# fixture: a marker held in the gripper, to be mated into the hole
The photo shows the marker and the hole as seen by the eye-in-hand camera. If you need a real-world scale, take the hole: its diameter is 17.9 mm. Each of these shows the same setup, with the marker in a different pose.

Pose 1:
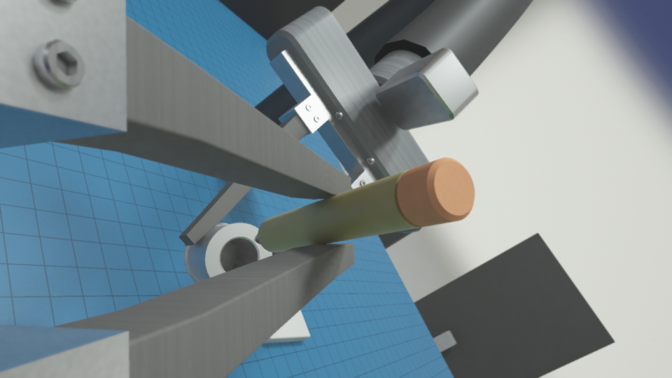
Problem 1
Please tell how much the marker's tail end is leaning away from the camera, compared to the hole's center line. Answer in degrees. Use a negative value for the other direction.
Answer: -1
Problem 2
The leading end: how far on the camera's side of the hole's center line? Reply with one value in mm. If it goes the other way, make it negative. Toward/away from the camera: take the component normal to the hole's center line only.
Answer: 4
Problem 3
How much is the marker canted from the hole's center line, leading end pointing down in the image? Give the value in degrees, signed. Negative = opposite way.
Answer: 5
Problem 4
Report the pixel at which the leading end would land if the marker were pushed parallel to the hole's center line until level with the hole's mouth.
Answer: (232, 240)
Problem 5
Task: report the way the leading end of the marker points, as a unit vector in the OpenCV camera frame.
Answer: [-0.51, 0.19, 0.84]

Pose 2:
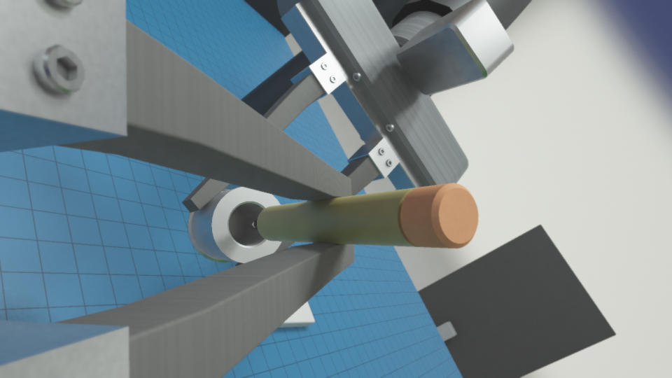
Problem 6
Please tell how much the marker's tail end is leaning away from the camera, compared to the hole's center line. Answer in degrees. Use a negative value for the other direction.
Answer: 0
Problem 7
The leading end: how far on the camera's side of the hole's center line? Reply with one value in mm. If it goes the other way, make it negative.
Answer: 0
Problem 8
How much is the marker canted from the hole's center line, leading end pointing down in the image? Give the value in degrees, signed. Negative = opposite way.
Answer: 0
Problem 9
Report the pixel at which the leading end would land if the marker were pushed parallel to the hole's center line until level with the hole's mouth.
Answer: (250, 224)
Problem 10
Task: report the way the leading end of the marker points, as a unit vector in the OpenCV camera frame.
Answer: [-0.52, 0.08, 0.85]

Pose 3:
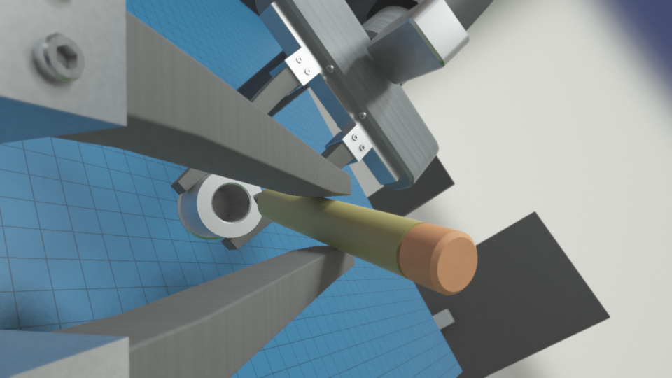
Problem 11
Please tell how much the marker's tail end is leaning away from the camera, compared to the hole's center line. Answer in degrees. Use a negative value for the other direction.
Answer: -2
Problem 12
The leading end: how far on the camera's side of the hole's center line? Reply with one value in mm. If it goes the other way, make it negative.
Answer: 0
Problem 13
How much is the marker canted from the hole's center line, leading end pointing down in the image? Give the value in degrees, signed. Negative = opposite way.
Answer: -11
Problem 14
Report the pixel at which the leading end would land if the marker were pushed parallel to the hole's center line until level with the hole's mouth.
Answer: (230, 200)
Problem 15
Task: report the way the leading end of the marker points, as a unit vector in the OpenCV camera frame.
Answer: [-0.52, -0.11, 0.85]

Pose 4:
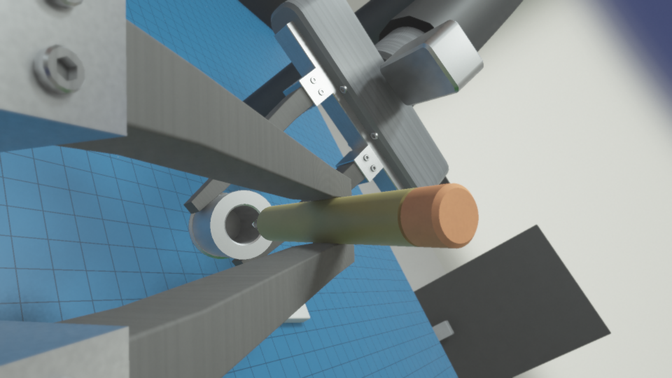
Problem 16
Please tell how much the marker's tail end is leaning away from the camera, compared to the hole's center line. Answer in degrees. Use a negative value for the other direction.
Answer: 0
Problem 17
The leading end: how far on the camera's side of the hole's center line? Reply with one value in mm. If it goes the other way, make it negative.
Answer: 6
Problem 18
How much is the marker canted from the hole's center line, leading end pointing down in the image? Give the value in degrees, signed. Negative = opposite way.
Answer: 0
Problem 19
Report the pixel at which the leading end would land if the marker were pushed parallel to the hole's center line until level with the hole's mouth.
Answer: (232, 225)
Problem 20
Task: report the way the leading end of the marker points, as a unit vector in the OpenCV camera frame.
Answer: [-0.52, 0.08, 0.85]

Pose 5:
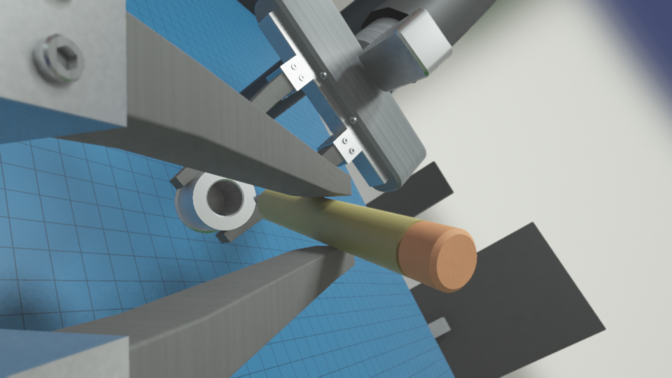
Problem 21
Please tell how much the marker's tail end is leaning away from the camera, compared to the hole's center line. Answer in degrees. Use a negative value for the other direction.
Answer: -2
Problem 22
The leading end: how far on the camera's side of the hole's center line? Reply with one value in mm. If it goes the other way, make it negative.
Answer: 3
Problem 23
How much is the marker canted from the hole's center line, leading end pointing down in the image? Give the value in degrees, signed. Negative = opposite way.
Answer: -10
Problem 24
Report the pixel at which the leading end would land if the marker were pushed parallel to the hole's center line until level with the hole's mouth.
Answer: (220, 204)
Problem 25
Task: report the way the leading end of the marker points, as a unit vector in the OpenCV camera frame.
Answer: [-0.51, -0.09, 0.85]

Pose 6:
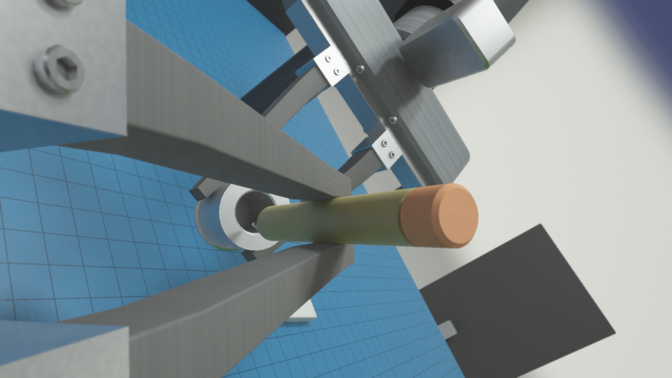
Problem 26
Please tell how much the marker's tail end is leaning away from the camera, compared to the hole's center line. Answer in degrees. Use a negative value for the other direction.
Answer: 0
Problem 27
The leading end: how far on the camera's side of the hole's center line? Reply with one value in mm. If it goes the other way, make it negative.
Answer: 4
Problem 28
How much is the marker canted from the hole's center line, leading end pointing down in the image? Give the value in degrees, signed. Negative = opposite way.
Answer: 0
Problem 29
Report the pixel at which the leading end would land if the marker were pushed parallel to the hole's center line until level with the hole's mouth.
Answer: (249, 224)
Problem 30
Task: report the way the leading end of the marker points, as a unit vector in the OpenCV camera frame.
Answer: [-0.52, 0.08, 0.85]

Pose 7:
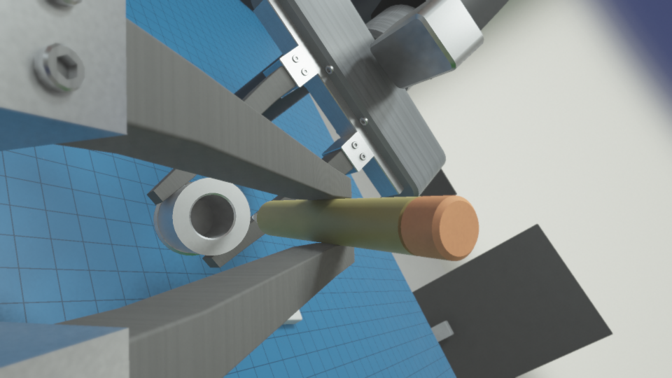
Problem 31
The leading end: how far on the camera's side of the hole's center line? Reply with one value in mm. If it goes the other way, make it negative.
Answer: -13
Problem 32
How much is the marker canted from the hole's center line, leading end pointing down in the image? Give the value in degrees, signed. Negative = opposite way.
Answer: -3
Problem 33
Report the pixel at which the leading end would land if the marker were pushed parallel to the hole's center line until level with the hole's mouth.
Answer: (245, 217)
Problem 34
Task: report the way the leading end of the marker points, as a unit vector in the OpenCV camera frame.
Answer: [-0.52, 0.03, 0.85]

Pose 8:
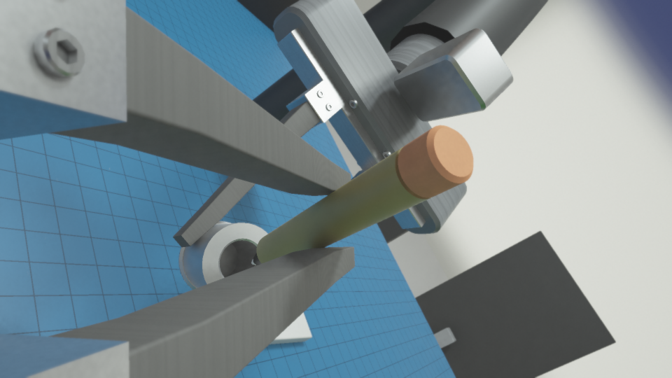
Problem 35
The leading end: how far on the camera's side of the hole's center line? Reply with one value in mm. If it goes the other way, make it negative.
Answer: -3
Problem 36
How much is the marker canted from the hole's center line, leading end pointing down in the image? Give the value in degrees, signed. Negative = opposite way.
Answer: 15
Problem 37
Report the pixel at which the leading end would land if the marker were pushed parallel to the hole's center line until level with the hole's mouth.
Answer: (248, 262)
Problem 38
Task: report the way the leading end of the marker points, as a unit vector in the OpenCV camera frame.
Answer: [-0.51, 0.33, 0.79]
